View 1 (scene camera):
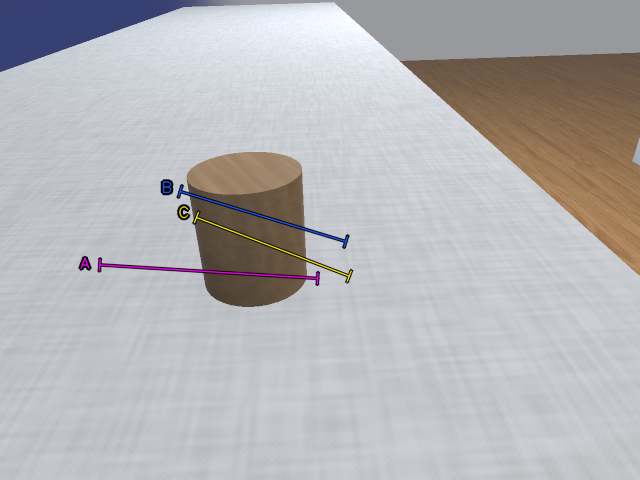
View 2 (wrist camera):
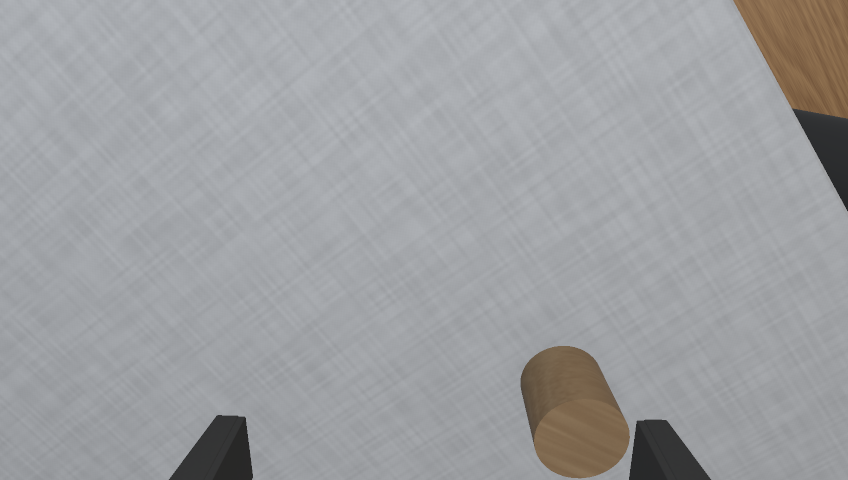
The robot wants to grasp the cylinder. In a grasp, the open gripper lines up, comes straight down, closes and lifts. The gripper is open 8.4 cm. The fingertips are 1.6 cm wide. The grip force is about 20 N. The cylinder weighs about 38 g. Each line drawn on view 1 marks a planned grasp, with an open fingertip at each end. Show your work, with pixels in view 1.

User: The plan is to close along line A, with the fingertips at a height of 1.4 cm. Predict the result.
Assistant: Open fingertips: (99, 264) and (317, 278)
Way in: clear.
The fingers overlap it by 3.2 cm from their tips.
They only catch its edge, so the first finger pushes it aside.
Answer: A finger catches its edge, and pushes it aside.
